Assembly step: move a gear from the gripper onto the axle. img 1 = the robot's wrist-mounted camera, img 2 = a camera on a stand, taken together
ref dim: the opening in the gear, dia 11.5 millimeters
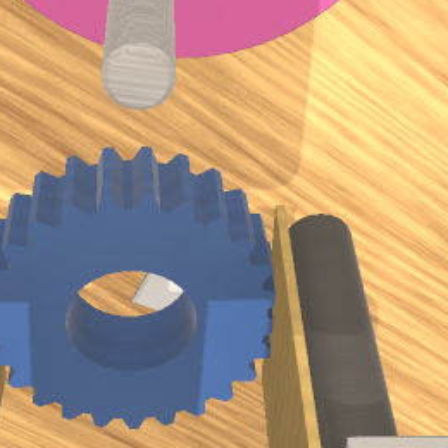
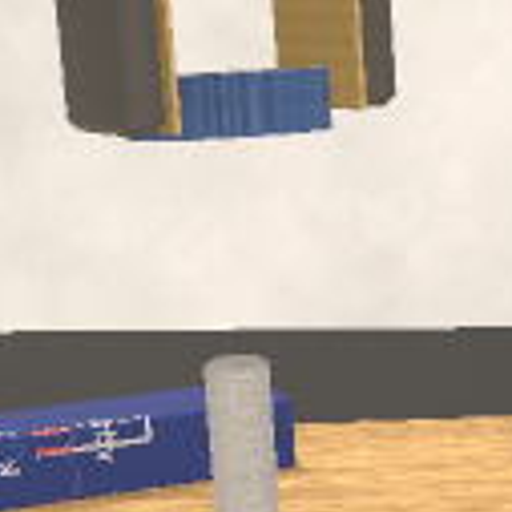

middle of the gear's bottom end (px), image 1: x=130, y=269
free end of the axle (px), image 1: x=138, y=80
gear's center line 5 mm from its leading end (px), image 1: x=131, y=303
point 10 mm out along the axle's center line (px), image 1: x=136, y=124
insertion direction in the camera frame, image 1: [-0.01, -0.63, 0.78]
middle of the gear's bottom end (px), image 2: x=229, y=134
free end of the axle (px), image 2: x=235, y=359
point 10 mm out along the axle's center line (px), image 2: x=230, y=286
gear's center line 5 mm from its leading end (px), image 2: x=226, y=94
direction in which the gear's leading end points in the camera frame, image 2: [0.06, 0.98, 0.19]
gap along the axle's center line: 30 mm
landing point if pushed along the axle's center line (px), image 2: x=246, y=364
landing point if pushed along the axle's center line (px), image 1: x=136, y=108
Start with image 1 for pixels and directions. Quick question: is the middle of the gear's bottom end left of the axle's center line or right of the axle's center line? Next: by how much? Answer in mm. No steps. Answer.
0 mm
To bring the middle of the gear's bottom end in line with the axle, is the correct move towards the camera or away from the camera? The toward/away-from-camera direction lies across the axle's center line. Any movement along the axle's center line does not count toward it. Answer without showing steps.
towards
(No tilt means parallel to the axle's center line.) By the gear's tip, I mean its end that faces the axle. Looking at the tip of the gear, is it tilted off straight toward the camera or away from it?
Away
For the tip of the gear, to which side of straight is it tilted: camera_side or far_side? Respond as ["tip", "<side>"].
["tip", "far_side"]
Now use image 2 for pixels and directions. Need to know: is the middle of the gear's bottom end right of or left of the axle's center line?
right
